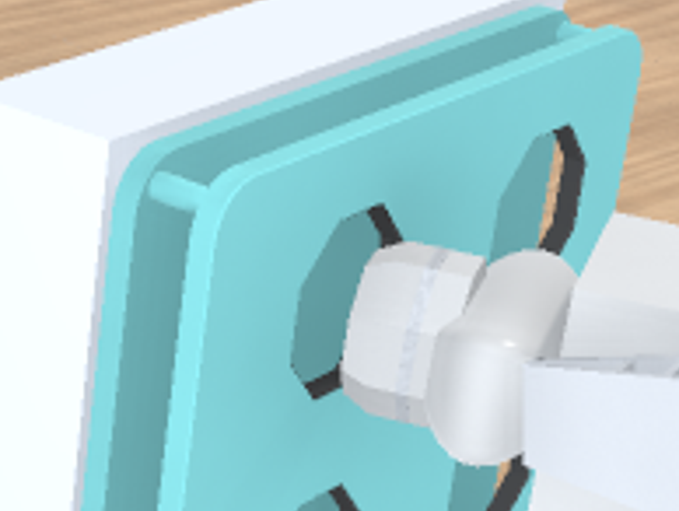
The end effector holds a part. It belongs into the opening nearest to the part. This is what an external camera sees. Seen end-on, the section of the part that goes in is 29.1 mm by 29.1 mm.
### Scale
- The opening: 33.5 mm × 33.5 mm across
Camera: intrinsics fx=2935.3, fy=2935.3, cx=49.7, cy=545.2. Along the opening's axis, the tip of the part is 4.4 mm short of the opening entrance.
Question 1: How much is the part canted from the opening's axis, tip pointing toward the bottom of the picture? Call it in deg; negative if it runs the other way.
7

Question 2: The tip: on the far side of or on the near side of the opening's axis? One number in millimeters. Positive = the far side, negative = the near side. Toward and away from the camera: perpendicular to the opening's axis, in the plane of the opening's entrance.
-2

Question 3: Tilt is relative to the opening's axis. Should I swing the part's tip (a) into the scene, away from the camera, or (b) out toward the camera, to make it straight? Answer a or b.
a

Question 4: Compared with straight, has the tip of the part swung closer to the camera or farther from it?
closer
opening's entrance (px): (348, 302)
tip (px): (360, 321)
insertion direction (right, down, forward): [-0.78, -0.34, 0.52]
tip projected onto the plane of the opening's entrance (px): (339, 313)
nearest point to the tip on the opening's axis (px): (369, 309)
